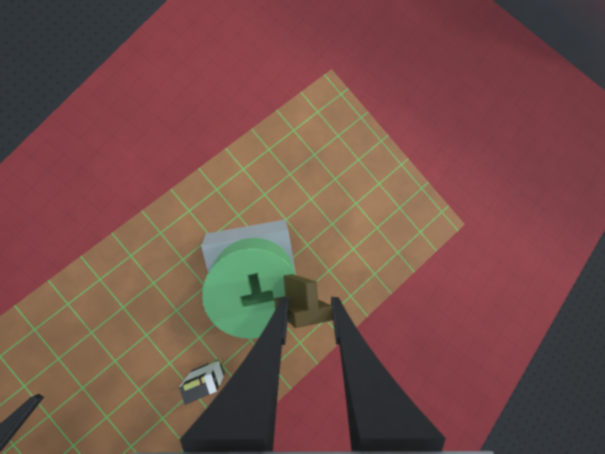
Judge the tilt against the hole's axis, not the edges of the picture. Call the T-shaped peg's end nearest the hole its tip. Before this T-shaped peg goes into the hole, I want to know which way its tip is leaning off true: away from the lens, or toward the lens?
Away from the lens

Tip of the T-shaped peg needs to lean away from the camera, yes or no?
No

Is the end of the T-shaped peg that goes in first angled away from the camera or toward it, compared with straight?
away

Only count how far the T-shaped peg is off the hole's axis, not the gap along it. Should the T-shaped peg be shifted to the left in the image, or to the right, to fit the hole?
It should be shifted to the left.

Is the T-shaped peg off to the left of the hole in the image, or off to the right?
It's off to the right.

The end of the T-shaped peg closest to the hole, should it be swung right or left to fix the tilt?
It should be swung right.

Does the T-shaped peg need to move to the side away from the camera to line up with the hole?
No

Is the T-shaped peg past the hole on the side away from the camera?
Yes

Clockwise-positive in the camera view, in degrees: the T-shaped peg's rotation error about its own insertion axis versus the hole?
7°
